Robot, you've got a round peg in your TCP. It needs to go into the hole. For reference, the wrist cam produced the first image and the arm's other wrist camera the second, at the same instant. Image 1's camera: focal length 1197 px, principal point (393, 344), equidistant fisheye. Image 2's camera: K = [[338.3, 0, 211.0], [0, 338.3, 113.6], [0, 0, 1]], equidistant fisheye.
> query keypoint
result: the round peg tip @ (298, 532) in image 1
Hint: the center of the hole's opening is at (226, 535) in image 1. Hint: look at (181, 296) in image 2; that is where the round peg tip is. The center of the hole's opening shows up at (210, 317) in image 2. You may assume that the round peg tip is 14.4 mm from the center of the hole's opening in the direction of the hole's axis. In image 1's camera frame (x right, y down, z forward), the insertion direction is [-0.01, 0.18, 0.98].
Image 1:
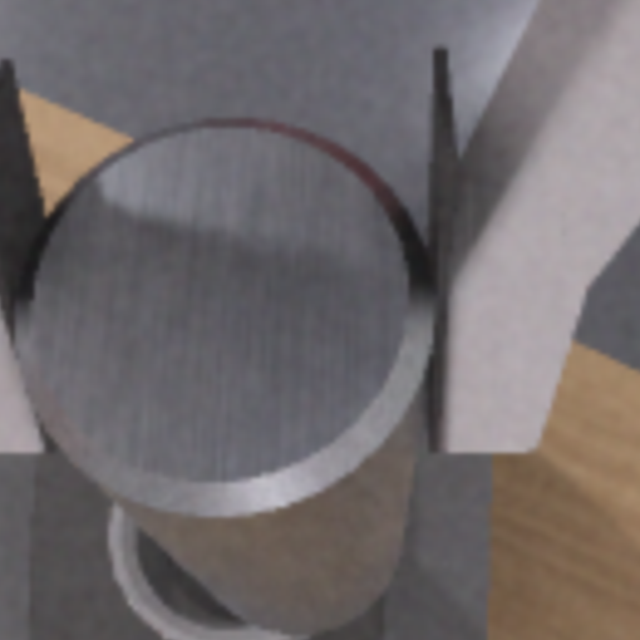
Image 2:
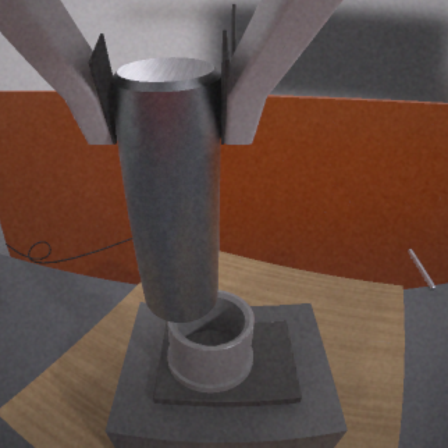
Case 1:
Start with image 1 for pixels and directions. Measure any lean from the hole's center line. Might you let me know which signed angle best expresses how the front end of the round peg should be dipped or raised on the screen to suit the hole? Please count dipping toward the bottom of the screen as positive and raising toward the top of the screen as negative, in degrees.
-9°
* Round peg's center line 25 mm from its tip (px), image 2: (177, 258)
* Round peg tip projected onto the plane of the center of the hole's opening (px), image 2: (182, 317)
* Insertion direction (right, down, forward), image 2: [-0.01, 0.97, 0.23]
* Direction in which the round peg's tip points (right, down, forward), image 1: [-0.02, 0.32, 0.95]
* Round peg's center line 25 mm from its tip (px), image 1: (287, 500)
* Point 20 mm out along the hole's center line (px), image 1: (209, 532)
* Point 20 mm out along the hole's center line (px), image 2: (211, 287)
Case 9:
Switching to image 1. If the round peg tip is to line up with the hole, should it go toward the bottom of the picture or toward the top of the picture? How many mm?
Down, 0.2 mm
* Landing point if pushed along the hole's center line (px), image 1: (304, 534)
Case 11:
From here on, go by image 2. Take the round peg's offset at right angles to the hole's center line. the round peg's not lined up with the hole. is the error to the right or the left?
to the left
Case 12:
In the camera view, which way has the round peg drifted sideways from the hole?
To the left
